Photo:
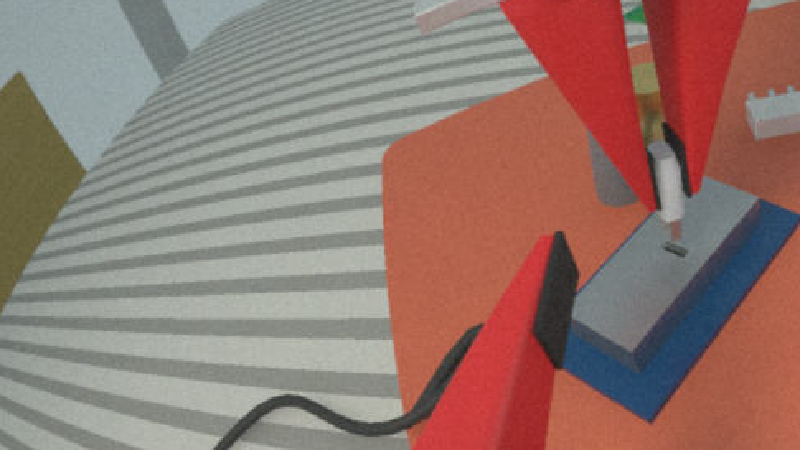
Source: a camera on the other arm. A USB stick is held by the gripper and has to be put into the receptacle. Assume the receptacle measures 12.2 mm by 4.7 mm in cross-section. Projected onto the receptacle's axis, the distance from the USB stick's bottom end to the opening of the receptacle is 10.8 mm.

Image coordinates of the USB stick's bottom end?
[670, 231]
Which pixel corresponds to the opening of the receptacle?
[674, 249]
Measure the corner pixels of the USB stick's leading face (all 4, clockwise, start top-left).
[659, 224], [669, 220], [682, 238], [672, 242]
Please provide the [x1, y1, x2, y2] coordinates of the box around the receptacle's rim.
[659, 240, 689, 258]
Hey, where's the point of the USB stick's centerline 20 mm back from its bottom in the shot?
[665, 192]
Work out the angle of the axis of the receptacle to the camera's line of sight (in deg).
42
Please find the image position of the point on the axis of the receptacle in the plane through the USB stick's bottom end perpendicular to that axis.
[670, 231]
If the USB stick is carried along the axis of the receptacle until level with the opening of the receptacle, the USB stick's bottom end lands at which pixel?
[674, 249]
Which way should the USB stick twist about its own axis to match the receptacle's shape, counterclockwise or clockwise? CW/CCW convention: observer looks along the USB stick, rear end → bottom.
Counterclockwise
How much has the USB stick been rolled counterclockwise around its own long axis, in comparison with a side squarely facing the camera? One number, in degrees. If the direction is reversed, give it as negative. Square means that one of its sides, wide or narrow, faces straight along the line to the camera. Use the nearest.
19
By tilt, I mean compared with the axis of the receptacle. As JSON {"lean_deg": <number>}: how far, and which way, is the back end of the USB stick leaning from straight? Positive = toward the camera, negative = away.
{"lean_deg": -3}
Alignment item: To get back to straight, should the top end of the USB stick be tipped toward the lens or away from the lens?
The top end should be tipped 3° toward the lens.
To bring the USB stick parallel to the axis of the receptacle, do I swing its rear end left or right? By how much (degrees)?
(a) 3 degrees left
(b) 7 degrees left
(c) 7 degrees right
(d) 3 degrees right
a
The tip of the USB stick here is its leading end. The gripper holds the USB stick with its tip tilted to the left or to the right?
The tip is tilted to the left.
